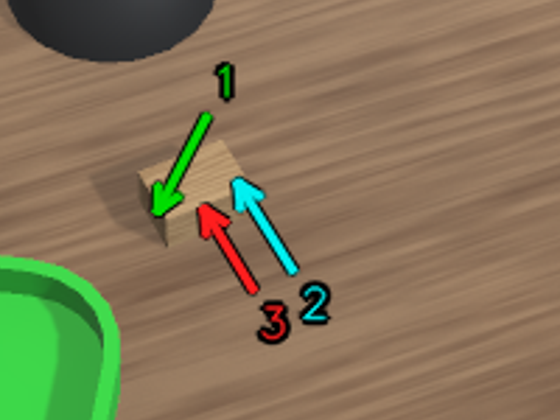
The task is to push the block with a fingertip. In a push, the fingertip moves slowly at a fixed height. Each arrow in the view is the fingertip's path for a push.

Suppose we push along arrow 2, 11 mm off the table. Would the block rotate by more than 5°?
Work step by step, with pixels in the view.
The push goes from [292, 270] to [238, 182].
In the view, it goes mostly up.
The center of mass is at [194, 193]. Projected to the push's height, it's at [194, 186].
The push's line passes right of the center of mass.
Pushing up, right of the center of mass, turns it counterclockwise.
Answer: Yes
